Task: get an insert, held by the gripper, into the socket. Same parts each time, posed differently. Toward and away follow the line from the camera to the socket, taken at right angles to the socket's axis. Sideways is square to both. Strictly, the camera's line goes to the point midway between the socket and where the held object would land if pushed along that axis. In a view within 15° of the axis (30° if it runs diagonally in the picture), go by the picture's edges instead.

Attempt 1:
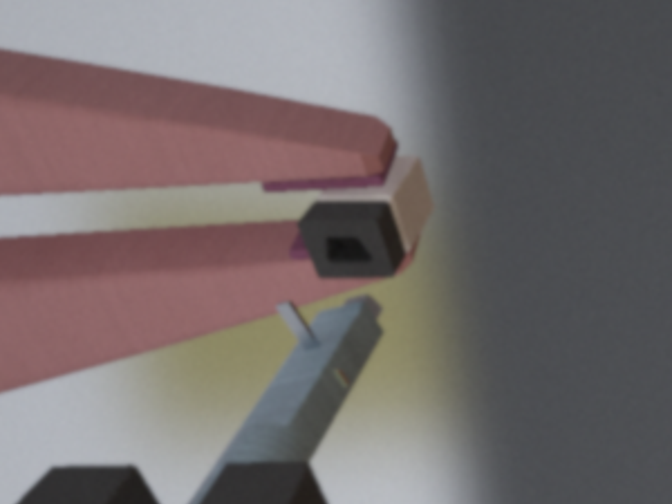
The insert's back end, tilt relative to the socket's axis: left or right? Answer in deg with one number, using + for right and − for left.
0

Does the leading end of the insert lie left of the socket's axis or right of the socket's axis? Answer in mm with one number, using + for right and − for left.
5.0

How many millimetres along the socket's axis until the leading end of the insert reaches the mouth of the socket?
0.9 mm

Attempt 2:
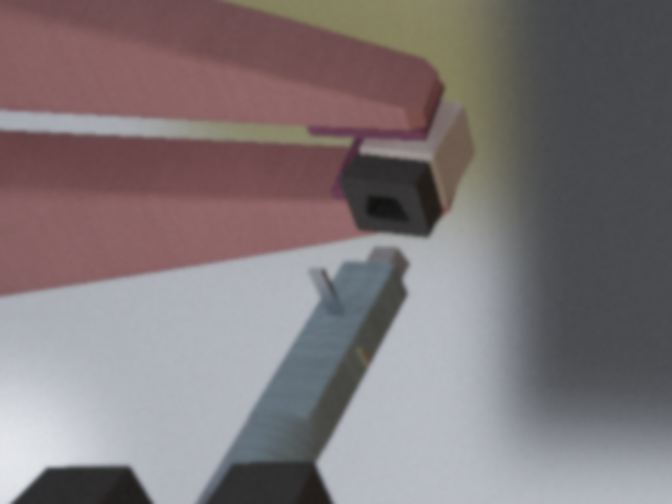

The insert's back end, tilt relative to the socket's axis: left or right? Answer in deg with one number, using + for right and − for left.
0

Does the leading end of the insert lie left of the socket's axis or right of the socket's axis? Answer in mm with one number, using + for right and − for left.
3.2

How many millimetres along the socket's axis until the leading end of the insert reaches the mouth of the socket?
9.7 mm

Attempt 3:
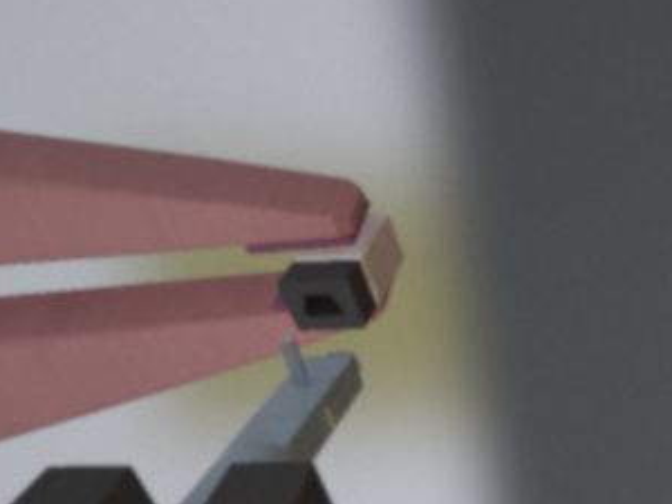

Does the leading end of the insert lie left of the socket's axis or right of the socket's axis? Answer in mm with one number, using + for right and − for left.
5.8

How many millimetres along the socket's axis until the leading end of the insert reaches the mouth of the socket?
11.7 mm

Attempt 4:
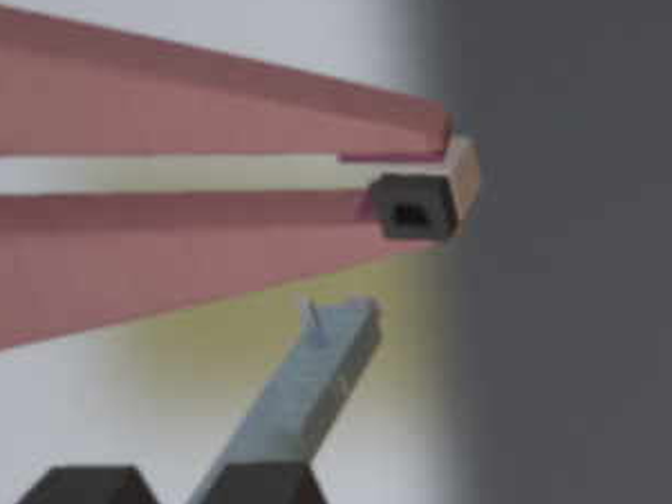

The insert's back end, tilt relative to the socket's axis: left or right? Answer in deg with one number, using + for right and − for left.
0

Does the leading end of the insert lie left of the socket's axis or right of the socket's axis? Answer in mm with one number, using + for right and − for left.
0.8

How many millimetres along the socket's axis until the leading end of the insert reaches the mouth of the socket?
26.3 mm

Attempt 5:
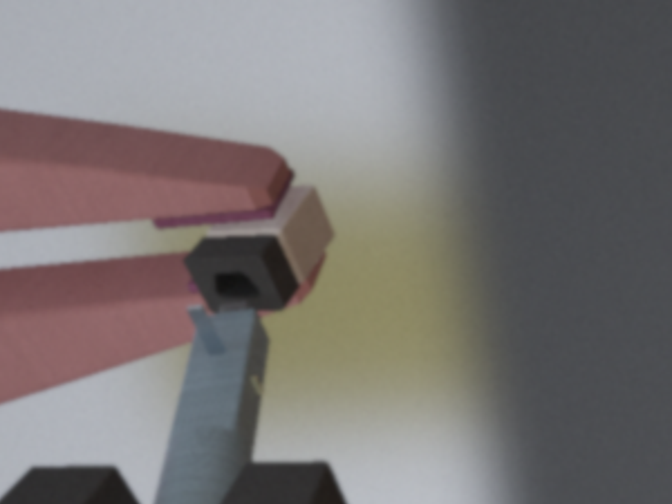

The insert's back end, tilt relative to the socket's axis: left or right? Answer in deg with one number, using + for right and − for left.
10

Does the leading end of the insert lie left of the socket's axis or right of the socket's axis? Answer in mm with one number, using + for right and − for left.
2.1

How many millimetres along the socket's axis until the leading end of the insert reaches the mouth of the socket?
2.0 mm

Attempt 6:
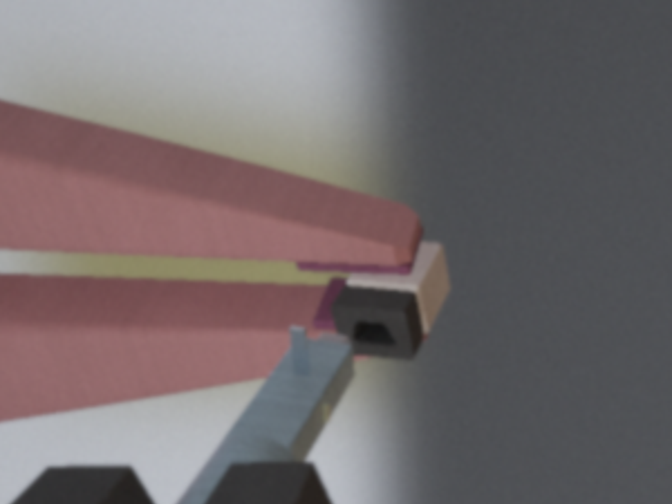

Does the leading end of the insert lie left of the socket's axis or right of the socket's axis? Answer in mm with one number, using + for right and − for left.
-3.4

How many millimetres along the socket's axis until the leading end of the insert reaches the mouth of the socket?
5.6 mm

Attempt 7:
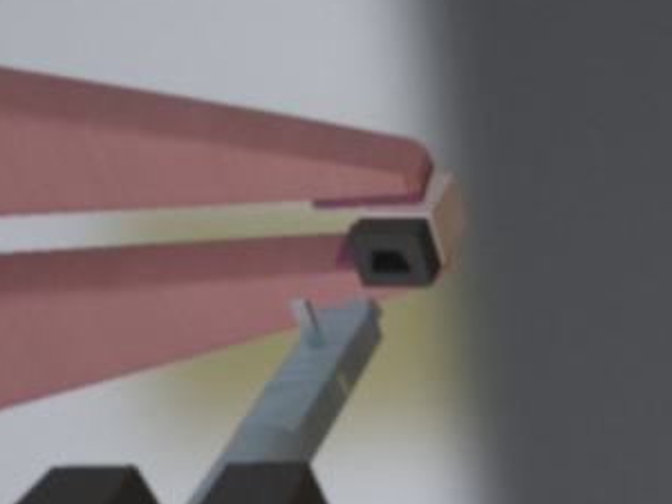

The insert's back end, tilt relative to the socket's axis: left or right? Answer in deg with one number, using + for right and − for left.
0

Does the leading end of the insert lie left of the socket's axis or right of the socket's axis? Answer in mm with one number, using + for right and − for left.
0.0

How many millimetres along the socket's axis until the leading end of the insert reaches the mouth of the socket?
12.9 mm

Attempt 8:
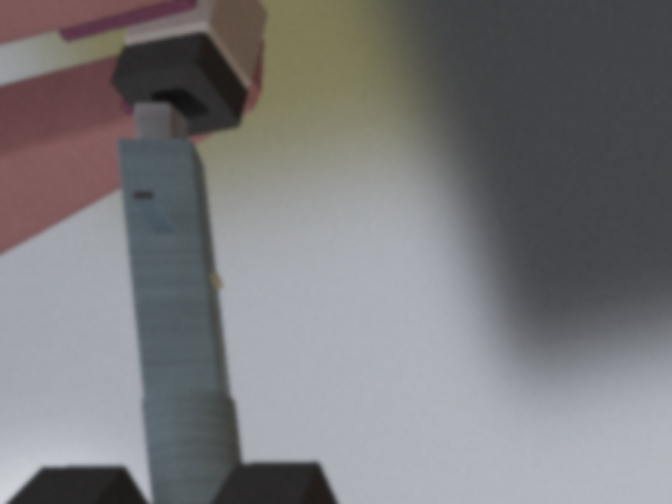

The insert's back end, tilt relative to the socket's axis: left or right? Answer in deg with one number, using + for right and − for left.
16

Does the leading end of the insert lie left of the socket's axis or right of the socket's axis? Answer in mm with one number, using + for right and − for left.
-1.6

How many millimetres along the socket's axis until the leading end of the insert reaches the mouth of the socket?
5.9 mm
